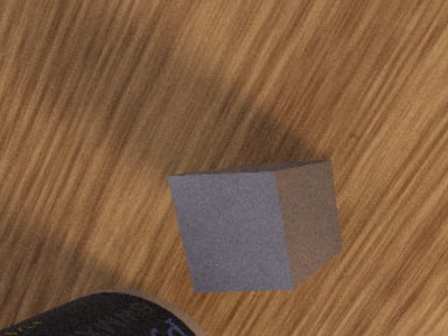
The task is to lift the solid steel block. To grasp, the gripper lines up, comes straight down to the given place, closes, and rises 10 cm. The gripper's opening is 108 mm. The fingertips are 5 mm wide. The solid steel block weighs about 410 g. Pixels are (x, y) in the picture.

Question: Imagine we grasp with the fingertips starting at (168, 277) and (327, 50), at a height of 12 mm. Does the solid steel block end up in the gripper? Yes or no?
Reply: No
